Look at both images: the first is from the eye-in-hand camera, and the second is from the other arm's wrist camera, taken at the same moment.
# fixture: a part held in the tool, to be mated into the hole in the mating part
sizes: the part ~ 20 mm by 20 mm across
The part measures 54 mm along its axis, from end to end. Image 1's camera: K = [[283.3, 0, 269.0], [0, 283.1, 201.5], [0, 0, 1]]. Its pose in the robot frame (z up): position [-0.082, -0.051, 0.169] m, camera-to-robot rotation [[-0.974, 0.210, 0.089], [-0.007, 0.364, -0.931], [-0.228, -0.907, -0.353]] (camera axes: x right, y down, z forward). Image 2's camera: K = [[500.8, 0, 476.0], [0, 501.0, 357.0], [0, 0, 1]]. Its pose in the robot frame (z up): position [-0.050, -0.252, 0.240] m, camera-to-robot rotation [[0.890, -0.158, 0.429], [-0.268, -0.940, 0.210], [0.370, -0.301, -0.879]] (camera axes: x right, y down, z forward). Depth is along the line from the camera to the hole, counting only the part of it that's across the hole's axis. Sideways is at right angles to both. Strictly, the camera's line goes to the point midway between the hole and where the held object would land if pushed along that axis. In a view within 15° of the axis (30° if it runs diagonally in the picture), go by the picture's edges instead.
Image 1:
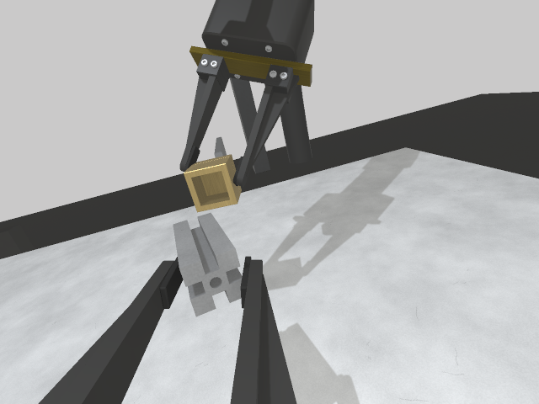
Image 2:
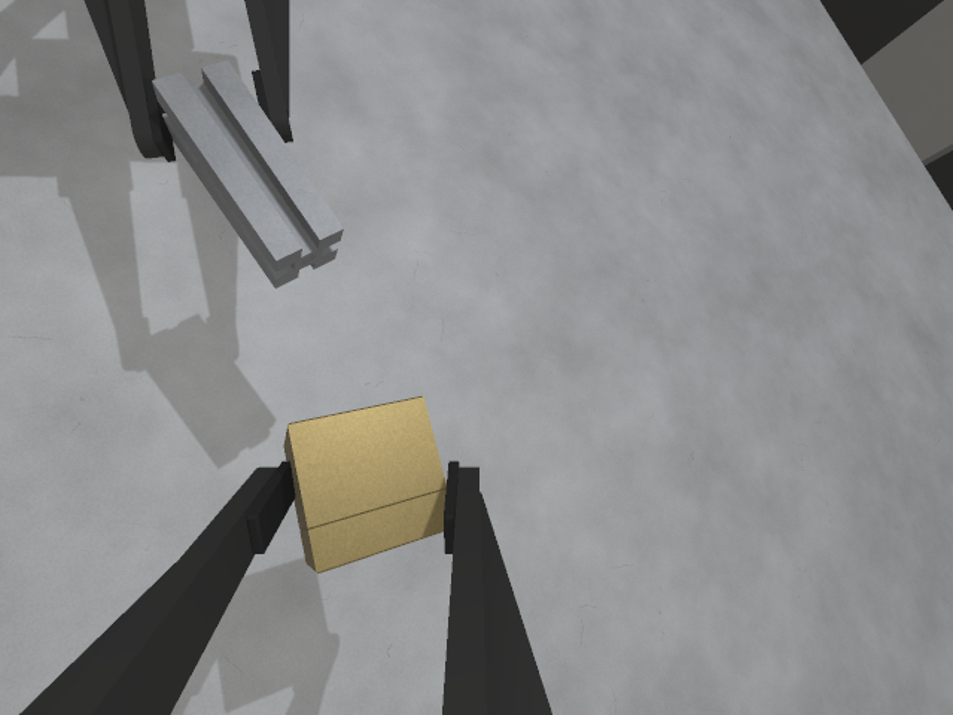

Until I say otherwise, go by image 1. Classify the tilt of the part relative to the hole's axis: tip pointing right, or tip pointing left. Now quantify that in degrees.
Left, 13°
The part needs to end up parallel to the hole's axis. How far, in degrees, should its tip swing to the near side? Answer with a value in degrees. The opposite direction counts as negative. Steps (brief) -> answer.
Tip at (197, 235)
50 mm back along its center line: (213, 277)
If it were straight, that would be at (164, 300)
The difference has a component of 34.2 px to the near side
At about 2.22 px/mm, that's 34.2 / 2.22 = 15.4 mm
Its back end leans asin(15.4 / 50) = 18° that way, so its tip points to the far side
Answer: 18
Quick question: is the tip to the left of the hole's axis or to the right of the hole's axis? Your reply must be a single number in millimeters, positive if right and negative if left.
6.6
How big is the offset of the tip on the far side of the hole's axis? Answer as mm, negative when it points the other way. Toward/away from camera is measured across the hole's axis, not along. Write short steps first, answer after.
Image 1: tip at (197, 235), hole at (210, 188)
Image 2: tip at (308, 259), hole at (349, 421)
Let g be the gap along the axis, d the offset away from image 1's camera, and s the offset to the right in image 1
s ≈ 6.6 mm
In image 1 it looks 24.9 mm out along the axis: 0.38 g + 0.92 d - 0.04 s = 24.9
In image 2 it looks 46.3 mm out along the axis: 0.99 g - 0.13 d - 0.09 s = 46.3
Solving: g = 48.3 mm, d = 7.4 mm
Answer: 7.4
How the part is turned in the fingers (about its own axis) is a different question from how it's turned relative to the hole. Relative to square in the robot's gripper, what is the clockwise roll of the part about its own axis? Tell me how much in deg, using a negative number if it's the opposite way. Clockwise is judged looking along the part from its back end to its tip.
-12
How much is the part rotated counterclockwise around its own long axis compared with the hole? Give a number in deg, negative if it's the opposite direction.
-2
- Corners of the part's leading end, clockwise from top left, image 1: (172, 224), (210, 212), (220, 245), (184, 258)
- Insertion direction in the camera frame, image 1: [0.01, -0.37, 0.93]
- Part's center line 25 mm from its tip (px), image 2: (256, 185)
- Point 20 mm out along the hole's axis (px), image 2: (332, 343)
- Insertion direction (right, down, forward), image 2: [0.27, 0.94, -0.21]
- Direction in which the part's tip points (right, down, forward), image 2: [0.56, 0.82, 0.02]
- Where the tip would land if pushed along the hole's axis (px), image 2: (345, 428)
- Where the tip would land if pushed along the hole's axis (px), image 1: (214, 202)
